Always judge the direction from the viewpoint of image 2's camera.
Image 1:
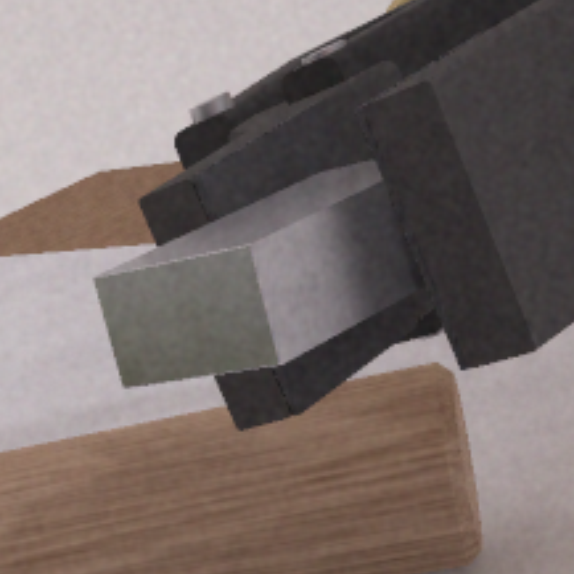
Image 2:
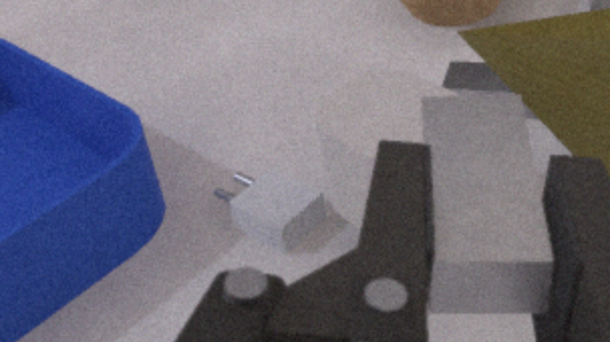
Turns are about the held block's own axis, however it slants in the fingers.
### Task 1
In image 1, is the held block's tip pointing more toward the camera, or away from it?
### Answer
Toward

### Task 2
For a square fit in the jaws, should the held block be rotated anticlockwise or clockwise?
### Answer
Clockwise
